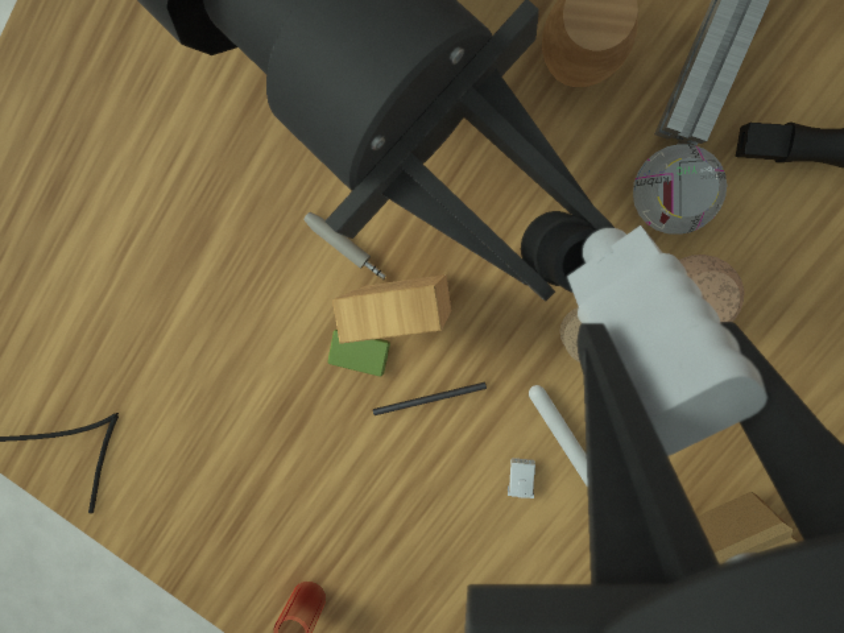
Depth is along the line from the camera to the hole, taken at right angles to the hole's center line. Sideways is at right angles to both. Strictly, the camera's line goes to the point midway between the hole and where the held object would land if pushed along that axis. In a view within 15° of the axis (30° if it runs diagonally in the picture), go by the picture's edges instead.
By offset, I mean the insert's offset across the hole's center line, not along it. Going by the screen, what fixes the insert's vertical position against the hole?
Bring it lower

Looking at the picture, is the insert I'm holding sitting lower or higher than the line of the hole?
higher

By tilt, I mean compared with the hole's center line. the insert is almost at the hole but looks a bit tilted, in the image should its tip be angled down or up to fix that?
its tip should be angled down.

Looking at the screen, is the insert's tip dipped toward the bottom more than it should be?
No

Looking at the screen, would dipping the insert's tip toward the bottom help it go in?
Yes

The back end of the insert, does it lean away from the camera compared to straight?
No

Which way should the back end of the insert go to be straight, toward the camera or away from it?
Away from the camera, by 4°.

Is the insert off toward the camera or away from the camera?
away from the camera

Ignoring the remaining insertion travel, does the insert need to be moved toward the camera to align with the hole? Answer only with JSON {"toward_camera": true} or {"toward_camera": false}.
{"toward_camera": true}
